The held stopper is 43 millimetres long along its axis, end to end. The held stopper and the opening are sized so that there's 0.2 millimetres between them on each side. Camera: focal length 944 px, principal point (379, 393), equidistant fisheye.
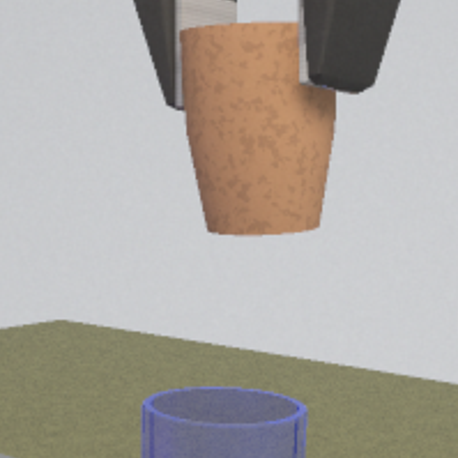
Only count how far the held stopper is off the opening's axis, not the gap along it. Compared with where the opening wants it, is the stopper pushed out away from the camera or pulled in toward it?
Pushed out
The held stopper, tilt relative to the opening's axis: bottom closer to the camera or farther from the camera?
farther
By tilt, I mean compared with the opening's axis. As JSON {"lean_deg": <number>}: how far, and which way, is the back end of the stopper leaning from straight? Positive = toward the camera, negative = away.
{"lean_deg": 5}
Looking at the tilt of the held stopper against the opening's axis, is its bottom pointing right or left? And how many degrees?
5° right
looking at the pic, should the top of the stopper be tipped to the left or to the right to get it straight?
right
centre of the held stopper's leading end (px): (263, 227)
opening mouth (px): (224, 404)
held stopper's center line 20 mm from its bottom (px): (260, 134)
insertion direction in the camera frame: [-0.07, 0.97, 0.21]
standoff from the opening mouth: 38 mm
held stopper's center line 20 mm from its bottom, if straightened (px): (269, 134)
